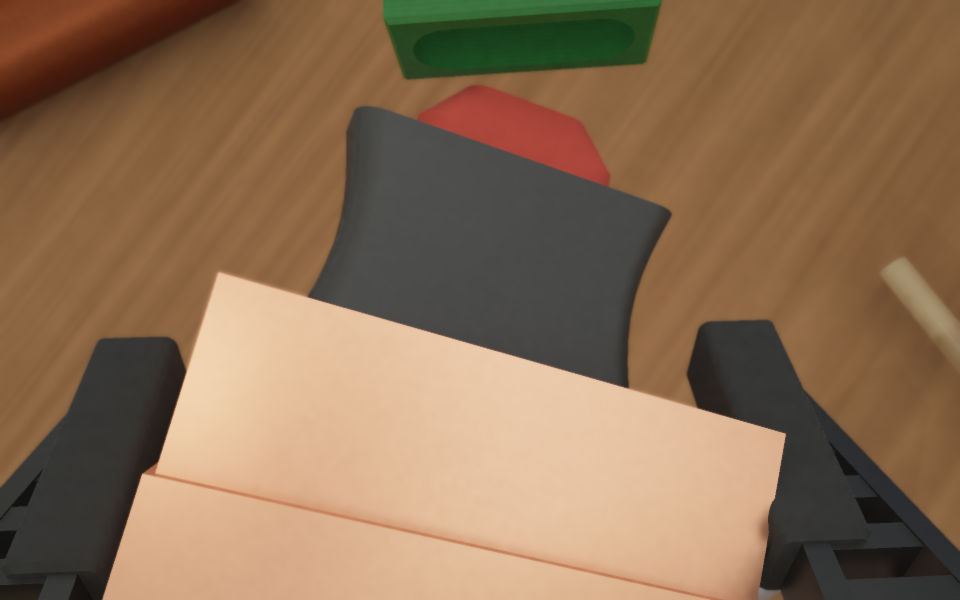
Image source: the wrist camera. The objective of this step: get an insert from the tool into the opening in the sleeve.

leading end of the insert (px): (525, 110)
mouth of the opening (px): (523, 45)
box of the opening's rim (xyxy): [413, 19, 634, 69]
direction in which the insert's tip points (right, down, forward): [0.24, -0.95, 0.18]
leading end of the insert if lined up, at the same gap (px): (524, 80)
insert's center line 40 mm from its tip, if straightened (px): (548, 571)

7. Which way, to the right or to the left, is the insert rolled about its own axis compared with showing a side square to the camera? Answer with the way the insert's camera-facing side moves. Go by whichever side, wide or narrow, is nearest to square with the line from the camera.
right

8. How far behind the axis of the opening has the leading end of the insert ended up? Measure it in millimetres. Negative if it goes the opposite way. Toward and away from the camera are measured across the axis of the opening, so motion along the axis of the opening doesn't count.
6

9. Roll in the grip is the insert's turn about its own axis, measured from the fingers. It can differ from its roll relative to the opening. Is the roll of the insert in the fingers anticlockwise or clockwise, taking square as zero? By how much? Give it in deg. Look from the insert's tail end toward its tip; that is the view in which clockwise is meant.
clockwise, 14°

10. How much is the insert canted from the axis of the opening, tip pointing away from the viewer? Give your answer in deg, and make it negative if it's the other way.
0

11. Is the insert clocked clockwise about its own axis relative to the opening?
yes

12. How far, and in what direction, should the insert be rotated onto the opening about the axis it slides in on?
21 degrees counterclockwise

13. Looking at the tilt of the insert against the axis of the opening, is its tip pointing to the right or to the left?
right
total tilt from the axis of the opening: 16°
